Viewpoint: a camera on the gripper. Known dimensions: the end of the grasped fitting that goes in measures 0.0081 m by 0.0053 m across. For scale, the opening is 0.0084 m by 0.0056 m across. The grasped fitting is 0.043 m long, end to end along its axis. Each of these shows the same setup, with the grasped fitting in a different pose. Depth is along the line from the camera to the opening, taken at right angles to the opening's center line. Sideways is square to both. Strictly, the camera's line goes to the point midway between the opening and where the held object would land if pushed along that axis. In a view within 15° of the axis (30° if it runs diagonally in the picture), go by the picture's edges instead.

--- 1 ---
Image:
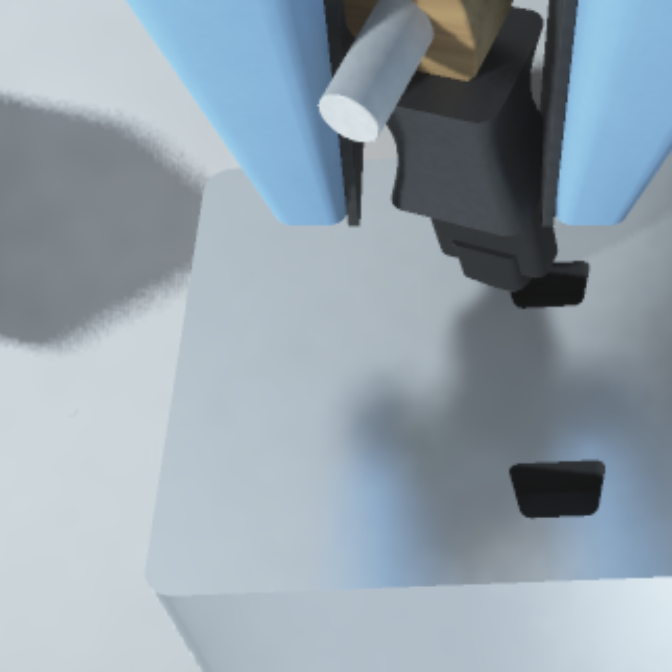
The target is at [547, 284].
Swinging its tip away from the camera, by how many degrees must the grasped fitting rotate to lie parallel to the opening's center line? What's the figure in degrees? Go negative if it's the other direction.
-6

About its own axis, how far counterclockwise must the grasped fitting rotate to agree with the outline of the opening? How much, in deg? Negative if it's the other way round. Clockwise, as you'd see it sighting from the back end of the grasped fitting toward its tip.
25

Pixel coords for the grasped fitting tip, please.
[507, 279]

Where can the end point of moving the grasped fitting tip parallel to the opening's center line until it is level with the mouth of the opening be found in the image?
[507, 287]

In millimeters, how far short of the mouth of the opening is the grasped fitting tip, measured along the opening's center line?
1.1 mm

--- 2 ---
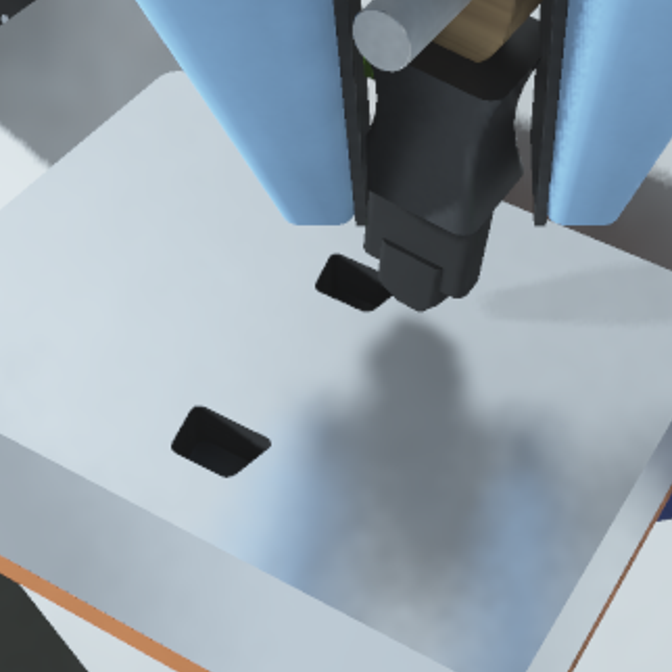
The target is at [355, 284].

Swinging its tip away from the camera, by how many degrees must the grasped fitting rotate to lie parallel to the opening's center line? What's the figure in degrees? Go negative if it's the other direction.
-3

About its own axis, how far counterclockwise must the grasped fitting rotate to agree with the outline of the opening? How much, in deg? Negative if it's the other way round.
0

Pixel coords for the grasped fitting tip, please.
[414, 299]

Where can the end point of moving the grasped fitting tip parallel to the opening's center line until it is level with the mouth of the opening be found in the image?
[413, 313]

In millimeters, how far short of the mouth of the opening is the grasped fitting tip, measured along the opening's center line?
2.0 mm

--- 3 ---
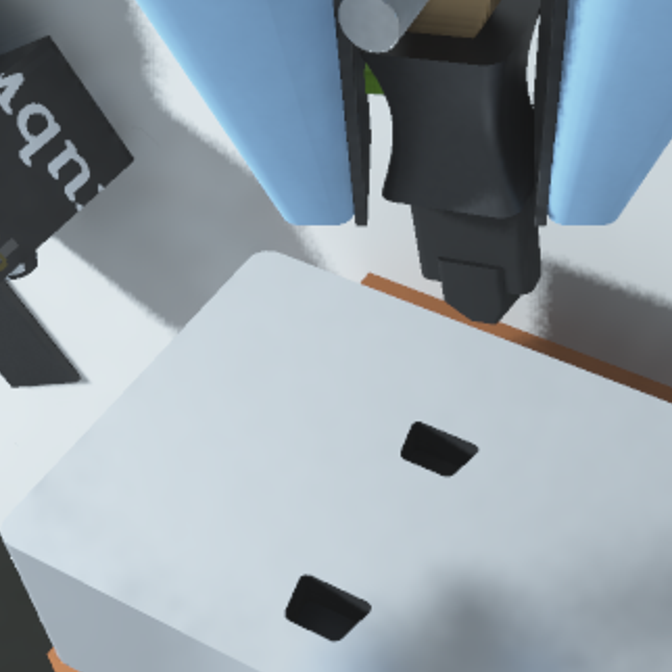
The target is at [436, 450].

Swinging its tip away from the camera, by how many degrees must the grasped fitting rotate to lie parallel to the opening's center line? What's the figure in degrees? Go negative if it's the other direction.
4

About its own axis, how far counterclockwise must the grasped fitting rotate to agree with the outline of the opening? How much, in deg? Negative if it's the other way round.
-7

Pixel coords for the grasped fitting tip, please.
[486, 314]

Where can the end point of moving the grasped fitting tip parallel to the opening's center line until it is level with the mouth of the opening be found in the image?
[481, 470]

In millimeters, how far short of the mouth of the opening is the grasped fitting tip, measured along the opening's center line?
23.8 mm

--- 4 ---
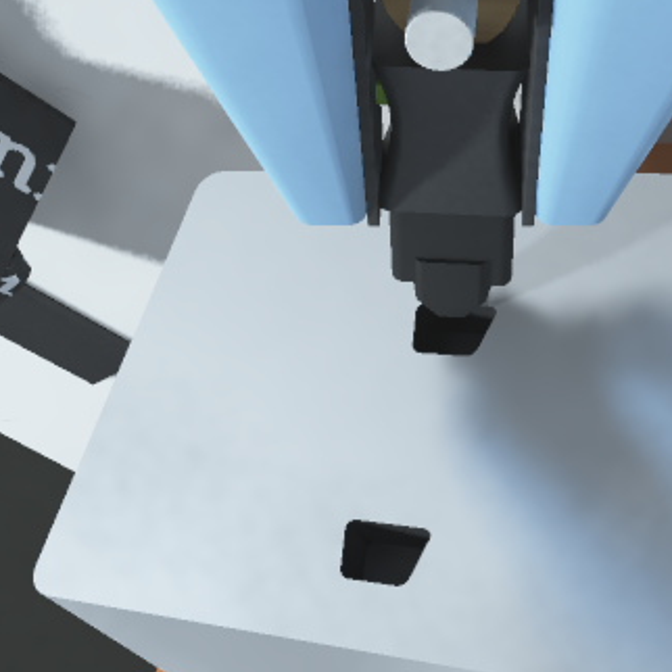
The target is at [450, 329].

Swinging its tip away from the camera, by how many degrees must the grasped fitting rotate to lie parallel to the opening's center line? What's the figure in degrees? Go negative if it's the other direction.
2

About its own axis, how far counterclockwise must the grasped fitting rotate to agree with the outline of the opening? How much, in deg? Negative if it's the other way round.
-13

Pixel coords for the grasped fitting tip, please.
[452, 308]

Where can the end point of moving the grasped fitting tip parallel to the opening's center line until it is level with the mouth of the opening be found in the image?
[455, 313]

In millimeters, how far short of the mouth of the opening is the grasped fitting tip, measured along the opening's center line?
0.9 mm

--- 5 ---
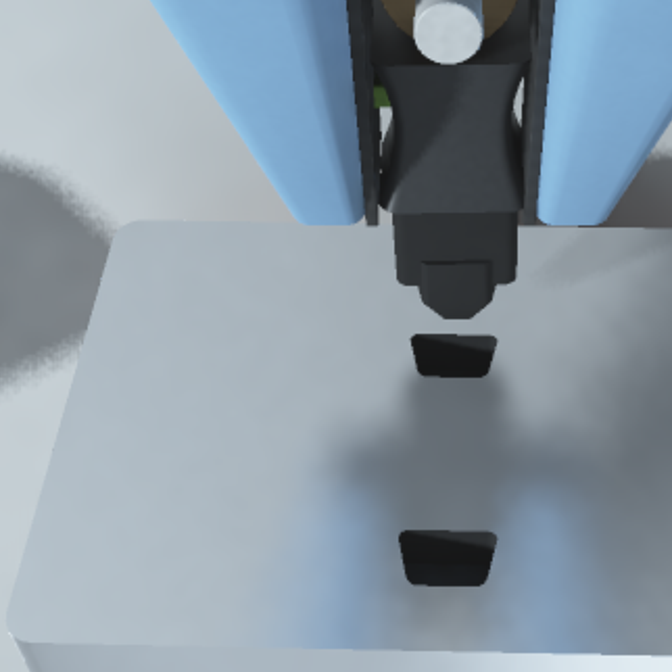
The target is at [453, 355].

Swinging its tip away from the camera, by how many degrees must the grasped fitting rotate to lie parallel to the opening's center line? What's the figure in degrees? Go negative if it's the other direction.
1

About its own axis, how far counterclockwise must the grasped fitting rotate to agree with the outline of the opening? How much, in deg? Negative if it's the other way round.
-1

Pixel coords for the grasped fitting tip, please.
[457, 310]

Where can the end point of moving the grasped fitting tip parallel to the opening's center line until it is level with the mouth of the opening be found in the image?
[457, 334]

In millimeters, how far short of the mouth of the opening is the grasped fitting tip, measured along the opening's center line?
3.2 mm

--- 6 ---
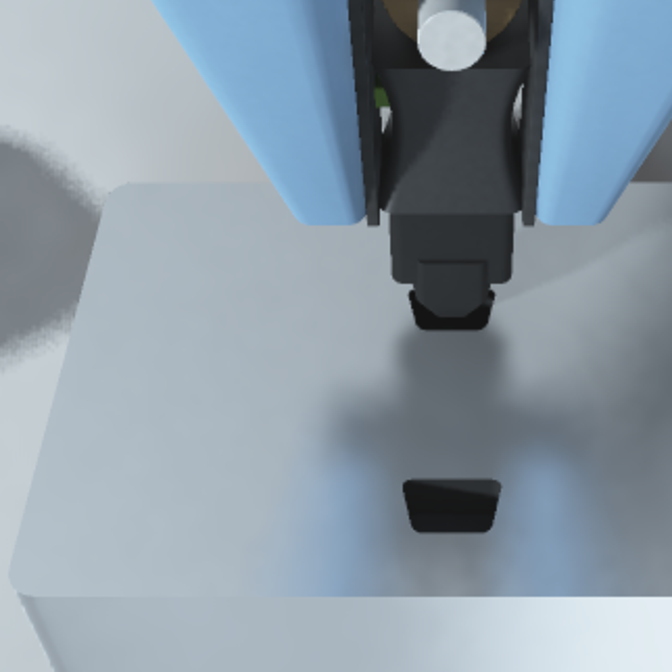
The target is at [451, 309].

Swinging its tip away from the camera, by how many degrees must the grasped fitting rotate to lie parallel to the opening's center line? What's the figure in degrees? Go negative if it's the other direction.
0

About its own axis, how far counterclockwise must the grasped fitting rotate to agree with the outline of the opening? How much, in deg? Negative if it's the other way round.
0

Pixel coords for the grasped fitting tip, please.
[451, 308]

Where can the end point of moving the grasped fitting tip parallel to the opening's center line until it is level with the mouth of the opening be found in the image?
[451, 309]

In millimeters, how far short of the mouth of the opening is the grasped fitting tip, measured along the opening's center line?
0.2 mm

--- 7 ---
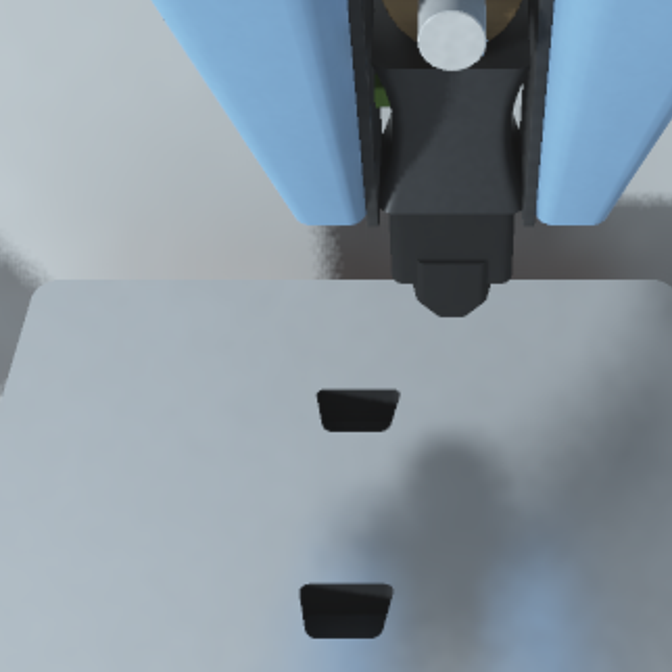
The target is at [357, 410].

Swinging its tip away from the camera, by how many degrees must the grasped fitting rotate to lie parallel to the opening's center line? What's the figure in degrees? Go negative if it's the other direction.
0

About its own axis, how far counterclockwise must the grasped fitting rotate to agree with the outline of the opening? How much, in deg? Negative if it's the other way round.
0

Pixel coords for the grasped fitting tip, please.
[451, 308]

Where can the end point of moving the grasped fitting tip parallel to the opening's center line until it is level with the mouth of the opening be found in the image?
[451, 380]

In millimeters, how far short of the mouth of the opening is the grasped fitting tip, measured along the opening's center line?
10.2 mm
